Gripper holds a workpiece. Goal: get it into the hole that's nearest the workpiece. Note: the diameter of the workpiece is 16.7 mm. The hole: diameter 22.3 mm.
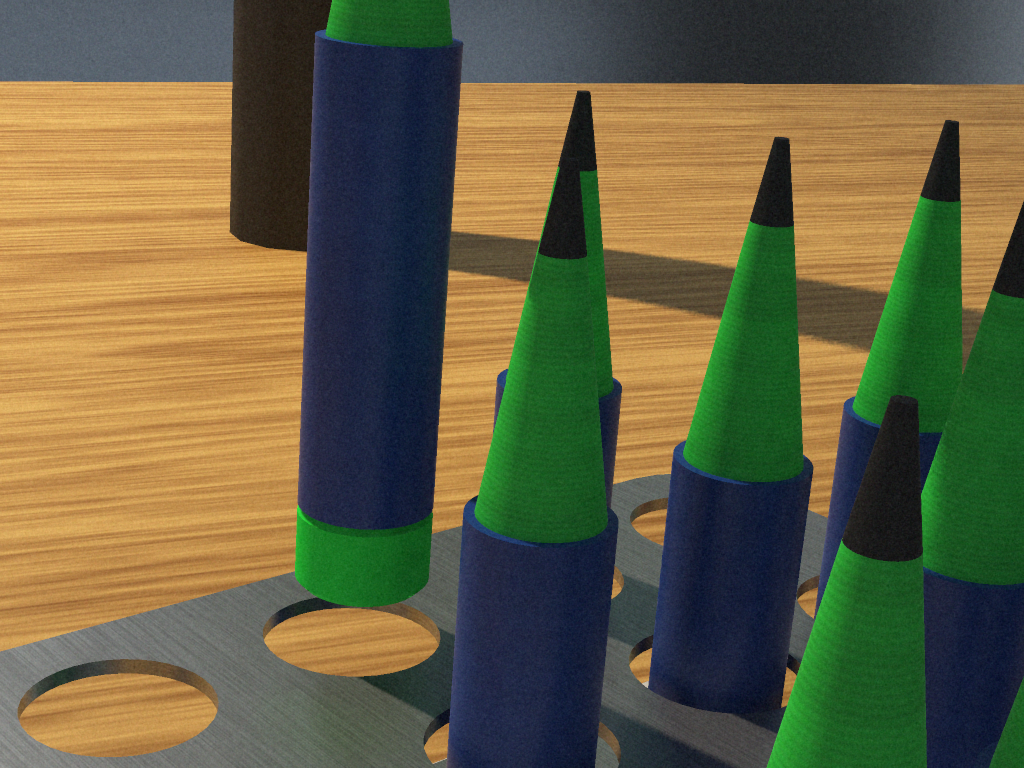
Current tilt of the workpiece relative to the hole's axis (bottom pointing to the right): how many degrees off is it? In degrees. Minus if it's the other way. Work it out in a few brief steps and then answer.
Bottom at [361, 581]
50 mm back along its center line: [381, 187]
If it were straight, that would be at [379, 187]
The difference has a component of 1.8 px to the right
At about 8.67 px/mm, that's 1.8 / 8.67 = 0.2 mm
Its top leans asin(0.2 / 50) = 0° that way
Answer: 0
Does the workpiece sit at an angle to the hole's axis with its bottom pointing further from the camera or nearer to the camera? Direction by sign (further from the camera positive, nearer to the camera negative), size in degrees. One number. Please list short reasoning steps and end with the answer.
Bottom at [361, 581]
50 mm back along its center line: [381, 187]
If it were straight, that would be at [379, 187]
The difference has a component of 0.3 px further from the camera
At about 1.82 px/mm, that's 0.3 / 1.82 = 0.2 mm
Its top leans asin(0.2 / 50) = 0° that way
Answer: 0
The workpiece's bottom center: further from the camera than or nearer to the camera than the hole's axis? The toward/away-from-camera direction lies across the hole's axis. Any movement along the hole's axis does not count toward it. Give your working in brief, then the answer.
Bottom at [361, 581], hole at [352, 633]
Gap along the axis ≈ 7.0 mm
Pushed straight in, it lands at [359, 631]
Its miss has a component of 2.7 px further from the camera
Scale that way ≈ 3.64 px/mm
Offset = 2.7 / 3.64 = 0.7 mm
Answer: further
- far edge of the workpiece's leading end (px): [362, 556]
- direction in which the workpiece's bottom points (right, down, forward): [-0.07, 0.95, 0.31]
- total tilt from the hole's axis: 0 deg
